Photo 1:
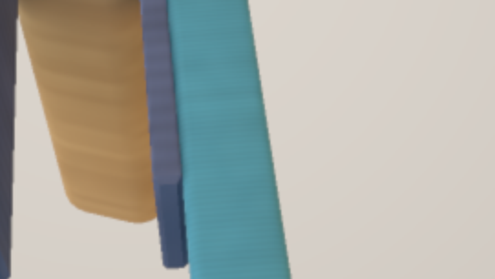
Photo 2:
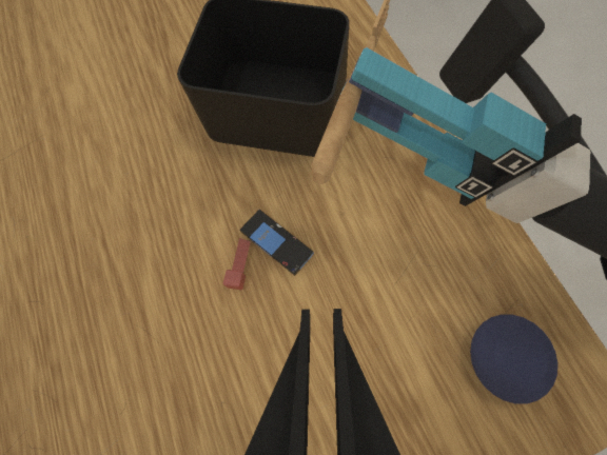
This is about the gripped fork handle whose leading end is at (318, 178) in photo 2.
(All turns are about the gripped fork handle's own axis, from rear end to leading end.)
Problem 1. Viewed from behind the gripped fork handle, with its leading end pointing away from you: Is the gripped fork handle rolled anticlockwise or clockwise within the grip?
clockwise
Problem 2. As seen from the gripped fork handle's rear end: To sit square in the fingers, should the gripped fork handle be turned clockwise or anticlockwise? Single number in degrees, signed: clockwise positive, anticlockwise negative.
-18
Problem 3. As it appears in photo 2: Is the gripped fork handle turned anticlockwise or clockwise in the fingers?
anticlockwise
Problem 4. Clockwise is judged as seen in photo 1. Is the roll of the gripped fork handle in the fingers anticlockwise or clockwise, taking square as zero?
clockwise
